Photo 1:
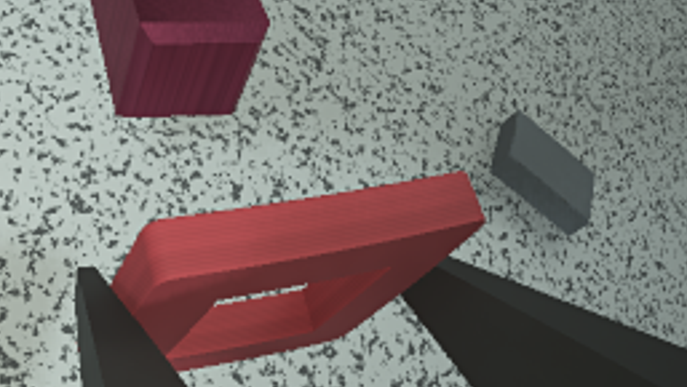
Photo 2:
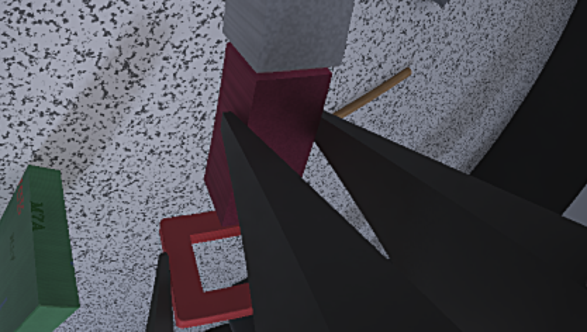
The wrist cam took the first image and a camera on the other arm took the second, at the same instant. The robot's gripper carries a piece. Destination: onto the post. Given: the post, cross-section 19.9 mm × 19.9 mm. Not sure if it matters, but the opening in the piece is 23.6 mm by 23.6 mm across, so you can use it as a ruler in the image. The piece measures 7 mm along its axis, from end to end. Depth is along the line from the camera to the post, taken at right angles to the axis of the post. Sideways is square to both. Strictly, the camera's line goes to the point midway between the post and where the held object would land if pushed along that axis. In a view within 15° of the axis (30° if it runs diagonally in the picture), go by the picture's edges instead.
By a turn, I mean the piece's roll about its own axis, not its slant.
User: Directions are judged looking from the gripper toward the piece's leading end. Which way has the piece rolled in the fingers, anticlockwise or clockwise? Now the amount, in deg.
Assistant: 2.1° anticlockwise

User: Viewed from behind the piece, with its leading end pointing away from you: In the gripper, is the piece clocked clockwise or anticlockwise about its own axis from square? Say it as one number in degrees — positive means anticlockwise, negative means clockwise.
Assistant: 2.1

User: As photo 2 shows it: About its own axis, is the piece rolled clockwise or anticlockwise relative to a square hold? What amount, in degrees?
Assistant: 2.1° clockwise
